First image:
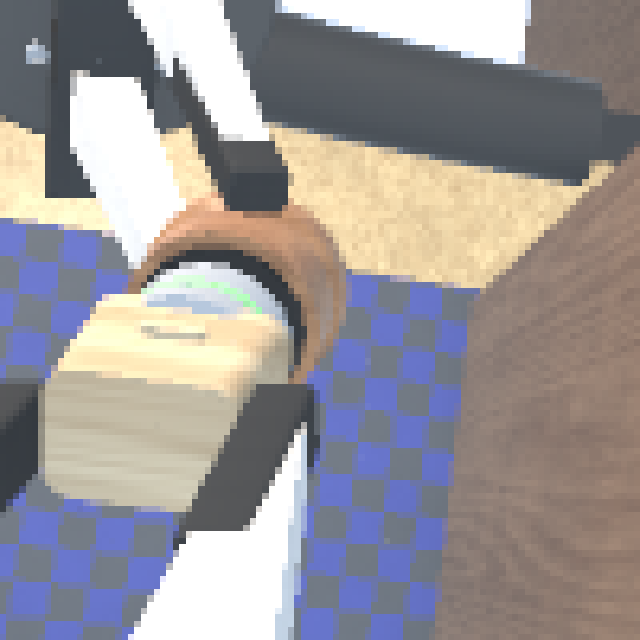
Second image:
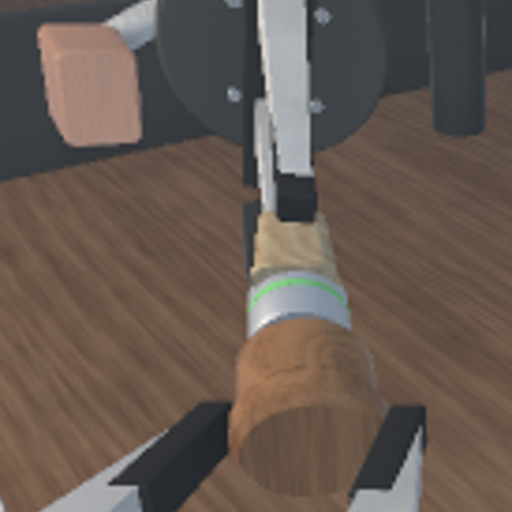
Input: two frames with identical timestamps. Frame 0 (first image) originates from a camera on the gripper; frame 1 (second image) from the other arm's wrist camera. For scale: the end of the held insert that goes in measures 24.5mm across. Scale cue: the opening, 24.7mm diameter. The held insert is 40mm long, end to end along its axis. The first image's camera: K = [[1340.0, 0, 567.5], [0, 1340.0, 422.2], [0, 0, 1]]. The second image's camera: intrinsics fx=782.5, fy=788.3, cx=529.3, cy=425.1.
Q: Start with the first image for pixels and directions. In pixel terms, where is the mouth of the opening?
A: (220, 328)
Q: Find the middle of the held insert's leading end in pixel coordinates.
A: (212, 339)
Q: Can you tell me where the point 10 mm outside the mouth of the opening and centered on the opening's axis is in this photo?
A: (206, 349)
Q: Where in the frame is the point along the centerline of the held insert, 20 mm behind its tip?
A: (180, 385)
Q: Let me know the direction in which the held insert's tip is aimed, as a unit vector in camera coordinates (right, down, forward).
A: [-0.02, -0.38, 0.92]
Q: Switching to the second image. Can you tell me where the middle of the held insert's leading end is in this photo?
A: (301, 349)
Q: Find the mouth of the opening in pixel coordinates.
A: (306, 368)
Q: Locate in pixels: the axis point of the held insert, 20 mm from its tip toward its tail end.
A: (298, 296)
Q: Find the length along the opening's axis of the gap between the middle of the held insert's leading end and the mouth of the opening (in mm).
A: 7.2
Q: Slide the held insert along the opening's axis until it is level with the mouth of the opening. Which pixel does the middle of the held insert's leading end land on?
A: (303, 370)
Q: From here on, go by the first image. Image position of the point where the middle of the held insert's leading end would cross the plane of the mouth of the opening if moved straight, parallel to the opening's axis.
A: (222, 324)
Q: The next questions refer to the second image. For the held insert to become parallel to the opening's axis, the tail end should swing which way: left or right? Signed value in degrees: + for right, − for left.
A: 0
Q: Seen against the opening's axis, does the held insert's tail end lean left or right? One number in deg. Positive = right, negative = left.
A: 0
